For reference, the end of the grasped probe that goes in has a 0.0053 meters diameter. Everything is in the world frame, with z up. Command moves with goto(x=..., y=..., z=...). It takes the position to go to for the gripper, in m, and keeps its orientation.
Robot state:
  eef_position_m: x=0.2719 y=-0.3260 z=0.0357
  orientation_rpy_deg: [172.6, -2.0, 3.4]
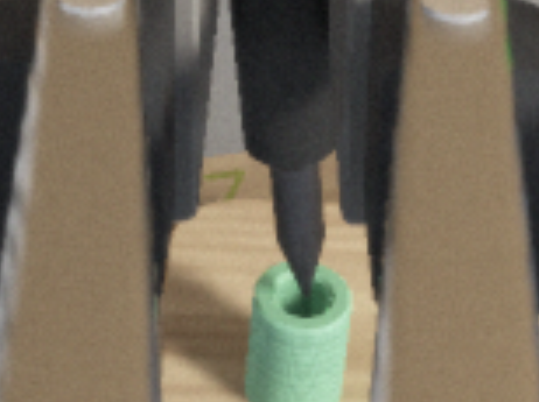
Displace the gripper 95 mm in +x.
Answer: goto(x=0.3669, y=-0.3260, z=0.0357)

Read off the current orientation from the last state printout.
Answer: [172.6, -2.0, 3.4]
